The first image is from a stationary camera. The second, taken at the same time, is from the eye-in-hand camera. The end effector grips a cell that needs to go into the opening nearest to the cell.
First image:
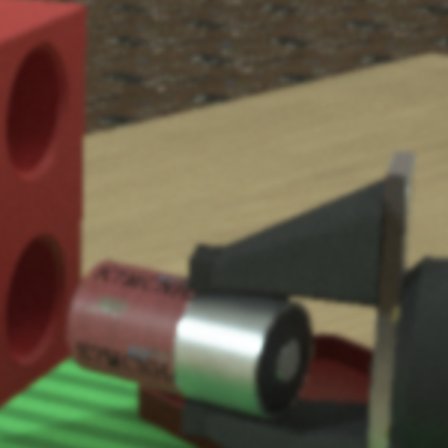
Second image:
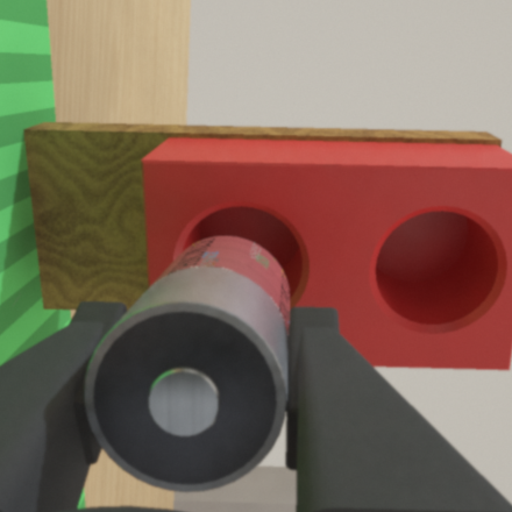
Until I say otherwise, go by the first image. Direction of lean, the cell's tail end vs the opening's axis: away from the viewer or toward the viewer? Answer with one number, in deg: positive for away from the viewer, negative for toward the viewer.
-8
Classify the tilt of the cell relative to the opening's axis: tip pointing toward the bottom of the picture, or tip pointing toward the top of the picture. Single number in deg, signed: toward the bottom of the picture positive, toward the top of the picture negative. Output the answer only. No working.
-3
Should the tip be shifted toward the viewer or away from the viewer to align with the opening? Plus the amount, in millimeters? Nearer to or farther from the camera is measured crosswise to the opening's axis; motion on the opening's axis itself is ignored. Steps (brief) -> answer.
The first image: tip at (98, 315), opening at (36, 298)
The second image: tip at (226, 298), opening at (241, 267)
Let g be the gap along the axis, d the offset away from the first image's camera, and s the offset downward in the first image
s ≈ 1.6 mm
In the first image it looks 18.7 mm out along the axis: 0.91 g + 0.42 d = 18.7
In the second image it looks 8.7 mm out along the axis: 0.37 g + 0.92 d - 0.14 s = 8.7
Solving: g = 19.7 mm, d = 1.8 mm
Answer: toward, 1.8 mm
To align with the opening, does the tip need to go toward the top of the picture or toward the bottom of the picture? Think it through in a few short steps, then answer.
Tip at (98, 315), opening at (36, 298)
Gap along the axis ≈ 19.9 mm
Pushed straight in, it lands at (37, 304)
Its miss has a component of 5.4 px toward the bottom of the picture
Scale that way ≈ 3.38 px/mm
Offset = 5.4 / 3.38 = 1.6 mm
Answer: up
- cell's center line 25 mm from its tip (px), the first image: (172, 333)
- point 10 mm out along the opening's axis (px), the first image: (66, 304)
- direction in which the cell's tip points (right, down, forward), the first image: [-0.76, -0.20, 0.62]
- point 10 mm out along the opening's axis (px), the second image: (238, 280)
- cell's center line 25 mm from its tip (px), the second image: (213, 329)
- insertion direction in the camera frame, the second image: [0.02, -0.30, 0.95]
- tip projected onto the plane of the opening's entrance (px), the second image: (234, 270)
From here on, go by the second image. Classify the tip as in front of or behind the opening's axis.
behind
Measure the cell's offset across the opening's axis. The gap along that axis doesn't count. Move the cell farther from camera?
No
